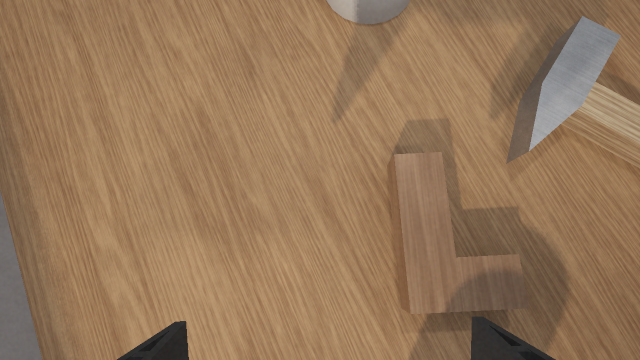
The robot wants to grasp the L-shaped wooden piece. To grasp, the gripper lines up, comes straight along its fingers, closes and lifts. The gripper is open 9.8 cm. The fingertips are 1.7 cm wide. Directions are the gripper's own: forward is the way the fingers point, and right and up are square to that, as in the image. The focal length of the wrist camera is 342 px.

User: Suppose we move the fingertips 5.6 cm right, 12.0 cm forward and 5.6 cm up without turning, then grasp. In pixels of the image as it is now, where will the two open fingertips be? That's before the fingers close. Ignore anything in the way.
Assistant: [335, 160] and [481, 157]

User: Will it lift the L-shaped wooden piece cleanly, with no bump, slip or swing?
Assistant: Yes
